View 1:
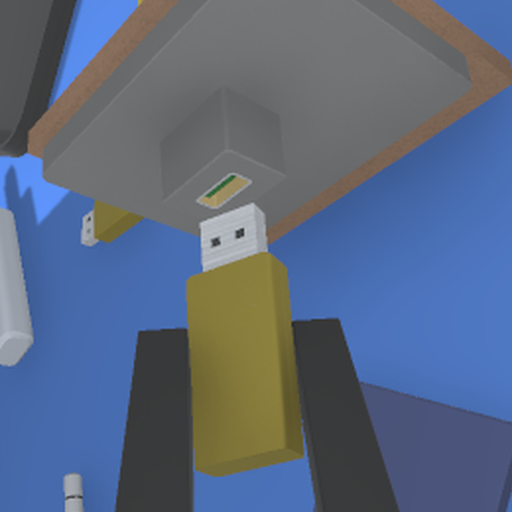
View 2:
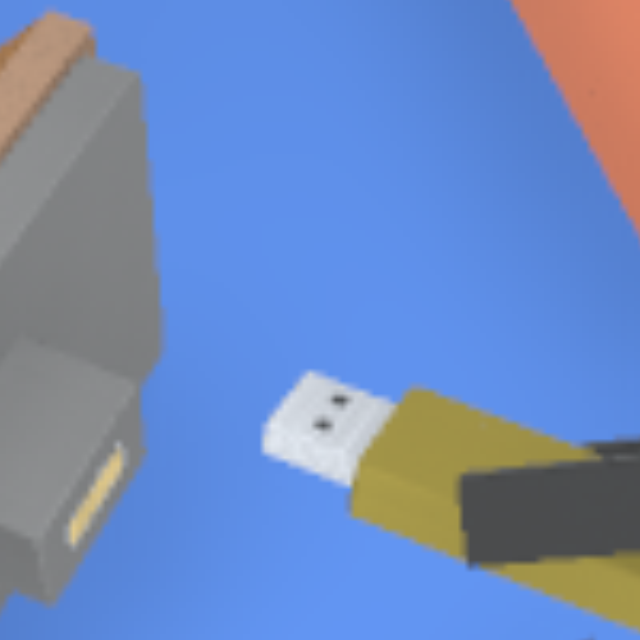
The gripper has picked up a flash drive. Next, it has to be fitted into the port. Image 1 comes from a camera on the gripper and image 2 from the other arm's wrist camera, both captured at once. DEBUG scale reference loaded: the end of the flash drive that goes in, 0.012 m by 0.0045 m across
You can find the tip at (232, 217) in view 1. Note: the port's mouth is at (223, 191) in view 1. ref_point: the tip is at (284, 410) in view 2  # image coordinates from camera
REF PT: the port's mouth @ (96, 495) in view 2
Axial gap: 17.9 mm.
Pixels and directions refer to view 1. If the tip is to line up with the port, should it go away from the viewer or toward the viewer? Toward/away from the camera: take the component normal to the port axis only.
away

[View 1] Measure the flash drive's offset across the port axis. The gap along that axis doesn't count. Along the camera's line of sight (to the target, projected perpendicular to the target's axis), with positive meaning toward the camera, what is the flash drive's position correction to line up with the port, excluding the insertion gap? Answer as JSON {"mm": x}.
{"mm": -17.7}

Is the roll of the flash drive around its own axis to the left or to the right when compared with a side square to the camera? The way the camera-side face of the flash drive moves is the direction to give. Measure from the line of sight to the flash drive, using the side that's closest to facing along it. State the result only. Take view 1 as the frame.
left

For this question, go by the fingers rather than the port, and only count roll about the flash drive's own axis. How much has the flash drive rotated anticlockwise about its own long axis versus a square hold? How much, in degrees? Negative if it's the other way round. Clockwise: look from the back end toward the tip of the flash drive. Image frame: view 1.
29.8

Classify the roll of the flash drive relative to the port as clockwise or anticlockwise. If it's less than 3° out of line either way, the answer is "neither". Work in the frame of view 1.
clockwise

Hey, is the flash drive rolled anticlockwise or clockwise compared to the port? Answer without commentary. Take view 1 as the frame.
clockwise
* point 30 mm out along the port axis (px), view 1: (232, 314)
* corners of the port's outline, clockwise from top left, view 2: (119, 445), (122, 466), (72, 546), (69, 526)
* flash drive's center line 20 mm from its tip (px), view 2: (444, 472)
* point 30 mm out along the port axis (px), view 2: (325, 593)
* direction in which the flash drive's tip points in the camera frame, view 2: [-0.90, -0.34, 0.27]
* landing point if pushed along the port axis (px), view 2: (147, 355)
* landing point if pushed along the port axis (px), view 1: (226, 140)
